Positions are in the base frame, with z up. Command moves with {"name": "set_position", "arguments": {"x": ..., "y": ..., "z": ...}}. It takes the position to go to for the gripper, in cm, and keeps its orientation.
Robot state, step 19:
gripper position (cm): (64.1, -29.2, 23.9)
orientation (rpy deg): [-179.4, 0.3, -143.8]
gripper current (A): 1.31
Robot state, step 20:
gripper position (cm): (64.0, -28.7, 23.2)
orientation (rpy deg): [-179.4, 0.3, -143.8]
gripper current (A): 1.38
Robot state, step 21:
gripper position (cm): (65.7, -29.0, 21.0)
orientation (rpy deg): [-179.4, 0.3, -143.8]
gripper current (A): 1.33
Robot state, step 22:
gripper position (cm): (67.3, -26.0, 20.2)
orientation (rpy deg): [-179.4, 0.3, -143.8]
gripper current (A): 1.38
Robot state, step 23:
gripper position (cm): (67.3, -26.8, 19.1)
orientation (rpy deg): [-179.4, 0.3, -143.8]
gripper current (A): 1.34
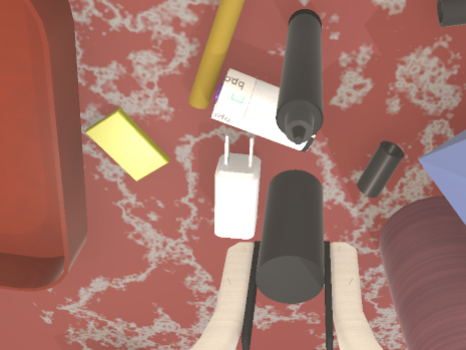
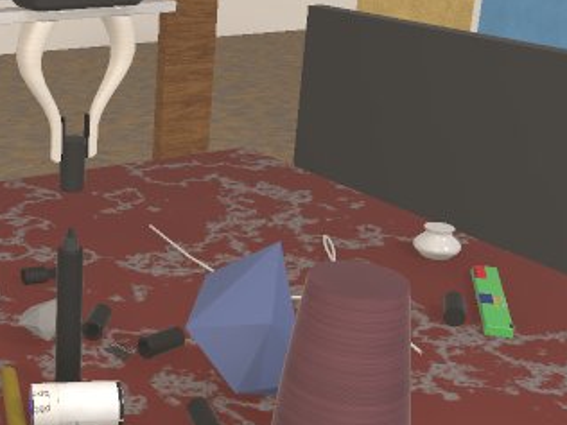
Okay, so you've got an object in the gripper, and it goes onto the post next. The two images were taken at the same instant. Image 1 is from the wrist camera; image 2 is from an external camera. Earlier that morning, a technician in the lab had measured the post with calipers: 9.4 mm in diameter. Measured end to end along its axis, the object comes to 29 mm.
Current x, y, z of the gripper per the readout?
(67.3, -26.8, 19.1)
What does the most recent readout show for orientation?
[-179.4, 0.3, -143.8]
